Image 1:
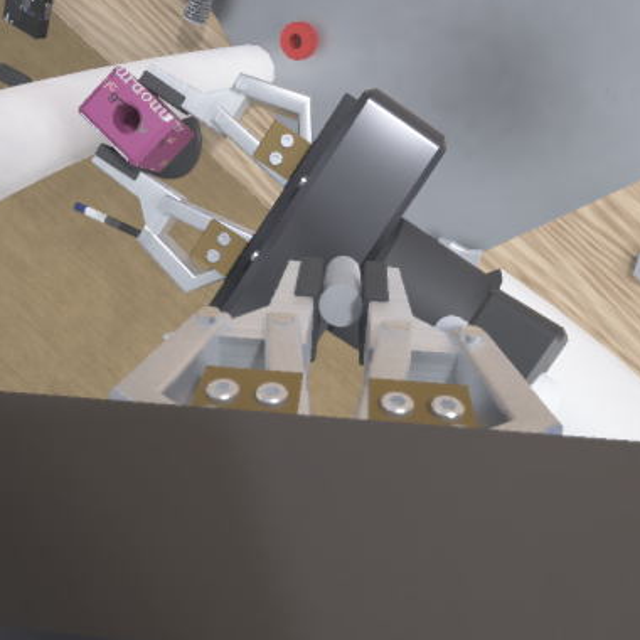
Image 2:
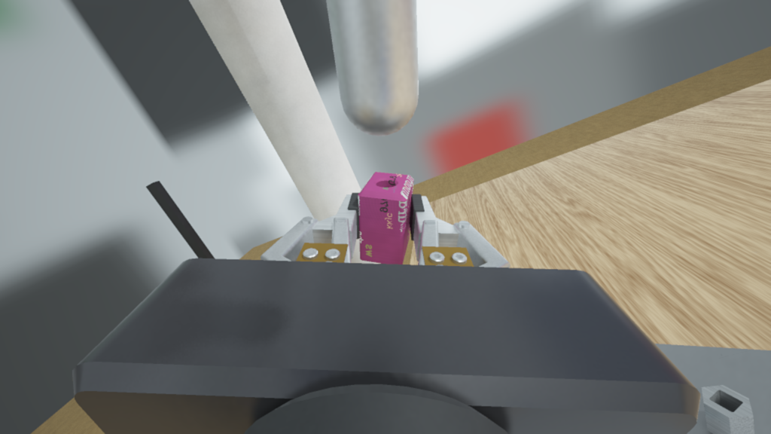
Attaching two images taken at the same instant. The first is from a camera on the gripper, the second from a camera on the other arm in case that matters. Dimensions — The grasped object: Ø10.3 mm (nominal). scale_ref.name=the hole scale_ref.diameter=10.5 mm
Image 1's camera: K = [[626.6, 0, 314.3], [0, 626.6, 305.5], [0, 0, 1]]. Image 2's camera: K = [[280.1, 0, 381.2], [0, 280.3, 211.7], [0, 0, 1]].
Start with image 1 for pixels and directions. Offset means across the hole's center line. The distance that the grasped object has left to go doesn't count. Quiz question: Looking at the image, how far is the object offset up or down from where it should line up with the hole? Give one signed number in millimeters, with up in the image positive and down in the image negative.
-52.9 mm

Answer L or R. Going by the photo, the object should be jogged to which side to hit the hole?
L

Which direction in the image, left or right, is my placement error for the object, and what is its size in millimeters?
Right, 79.3 mm

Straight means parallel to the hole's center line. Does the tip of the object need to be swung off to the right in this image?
No.

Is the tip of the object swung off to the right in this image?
Yes.

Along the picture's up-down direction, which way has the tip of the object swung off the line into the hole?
Upward

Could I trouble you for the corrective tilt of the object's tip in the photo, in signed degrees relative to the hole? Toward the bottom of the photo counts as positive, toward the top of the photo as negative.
+4.2°
